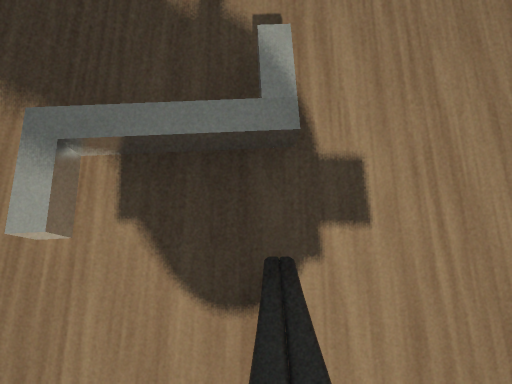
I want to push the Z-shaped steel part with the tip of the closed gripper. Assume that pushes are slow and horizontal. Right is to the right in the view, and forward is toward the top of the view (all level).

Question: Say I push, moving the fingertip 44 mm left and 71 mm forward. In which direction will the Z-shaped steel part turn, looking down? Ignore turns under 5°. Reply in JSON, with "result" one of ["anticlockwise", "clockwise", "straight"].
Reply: {"result": "anticlockwise"}

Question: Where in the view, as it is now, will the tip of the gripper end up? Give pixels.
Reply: (183, 107)

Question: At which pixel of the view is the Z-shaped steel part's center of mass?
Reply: (167, 128)
